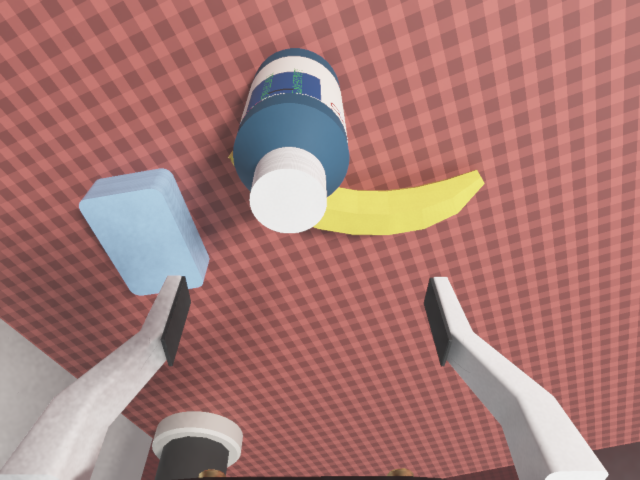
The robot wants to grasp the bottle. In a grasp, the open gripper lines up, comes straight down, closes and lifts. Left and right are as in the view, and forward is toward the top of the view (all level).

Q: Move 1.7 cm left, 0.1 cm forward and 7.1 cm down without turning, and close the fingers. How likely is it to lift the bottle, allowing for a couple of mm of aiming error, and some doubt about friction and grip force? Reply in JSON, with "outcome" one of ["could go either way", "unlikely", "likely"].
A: {"outcome": "could go either way"}

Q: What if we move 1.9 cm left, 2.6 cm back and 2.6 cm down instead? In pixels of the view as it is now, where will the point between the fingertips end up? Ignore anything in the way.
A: (263, 291)

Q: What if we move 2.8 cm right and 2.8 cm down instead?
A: (383, 236)

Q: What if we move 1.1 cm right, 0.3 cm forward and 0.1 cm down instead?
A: (343, 280)

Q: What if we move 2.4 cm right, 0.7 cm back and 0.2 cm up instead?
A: (379, 308)
